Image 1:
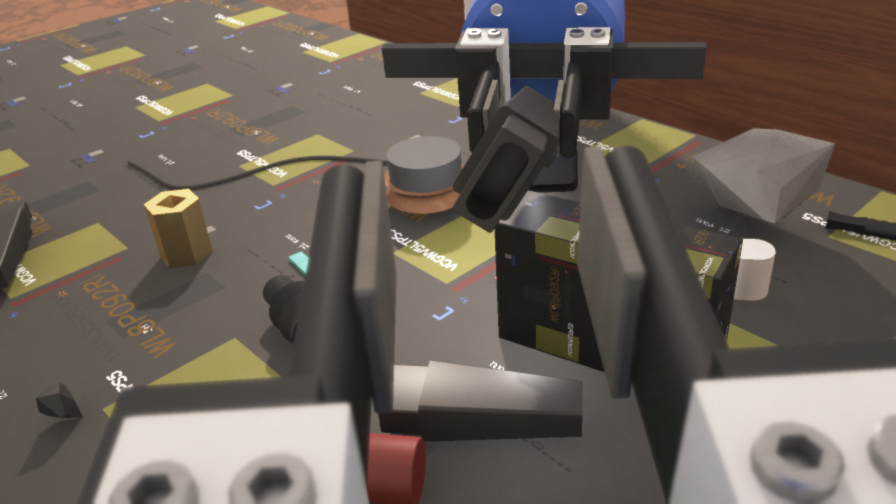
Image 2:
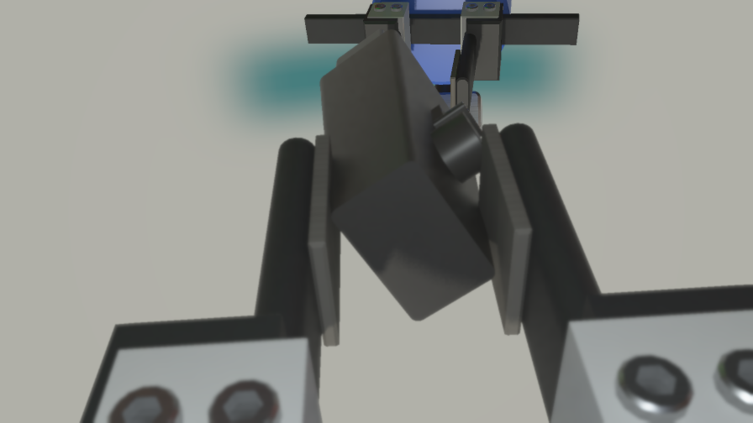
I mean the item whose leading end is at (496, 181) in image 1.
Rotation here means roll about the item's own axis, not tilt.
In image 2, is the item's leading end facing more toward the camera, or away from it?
away
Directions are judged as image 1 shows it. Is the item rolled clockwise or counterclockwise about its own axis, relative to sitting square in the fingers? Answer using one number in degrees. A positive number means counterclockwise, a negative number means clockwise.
-32
